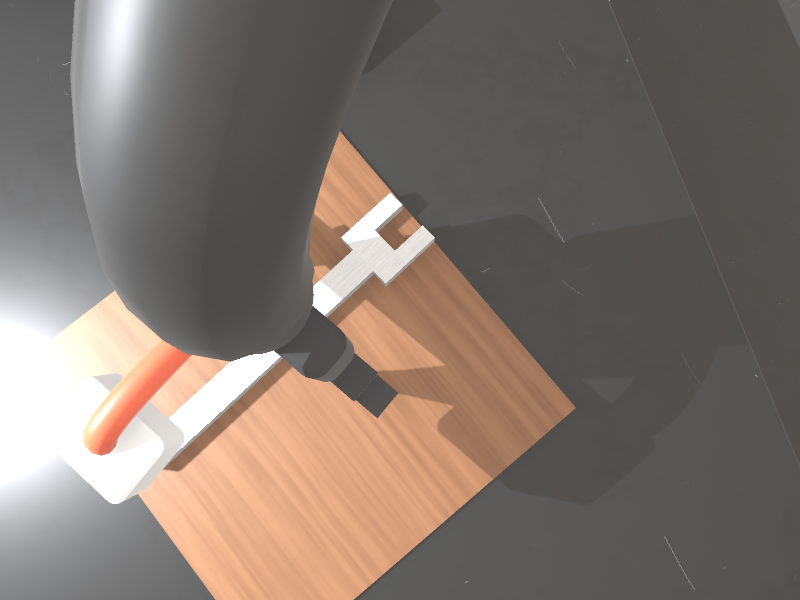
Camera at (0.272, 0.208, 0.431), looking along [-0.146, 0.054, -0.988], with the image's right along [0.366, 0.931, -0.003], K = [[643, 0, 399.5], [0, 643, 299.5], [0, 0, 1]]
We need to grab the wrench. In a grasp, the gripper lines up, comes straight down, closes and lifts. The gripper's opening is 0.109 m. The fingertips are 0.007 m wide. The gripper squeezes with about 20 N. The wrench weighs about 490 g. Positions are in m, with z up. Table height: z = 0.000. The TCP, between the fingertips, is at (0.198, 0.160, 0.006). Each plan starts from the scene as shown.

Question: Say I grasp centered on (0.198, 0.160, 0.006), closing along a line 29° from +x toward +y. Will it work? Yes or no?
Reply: Yes

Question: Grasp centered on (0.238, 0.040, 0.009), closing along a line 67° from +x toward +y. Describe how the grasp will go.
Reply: It slips out as the fingers close.

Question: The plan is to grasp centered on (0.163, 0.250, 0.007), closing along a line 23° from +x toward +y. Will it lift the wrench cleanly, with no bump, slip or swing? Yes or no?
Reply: No

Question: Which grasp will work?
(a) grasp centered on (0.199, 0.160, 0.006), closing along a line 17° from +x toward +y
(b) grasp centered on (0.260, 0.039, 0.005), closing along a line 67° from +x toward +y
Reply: (a)

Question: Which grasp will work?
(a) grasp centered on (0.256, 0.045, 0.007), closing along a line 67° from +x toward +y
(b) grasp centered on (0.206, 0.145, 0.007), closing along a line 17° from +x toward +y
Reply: (b)

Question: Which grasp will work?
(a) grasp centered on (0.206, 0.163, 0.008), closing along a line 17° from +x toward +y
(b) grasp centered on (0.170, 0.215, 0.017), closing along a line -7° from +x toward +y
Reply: (a)
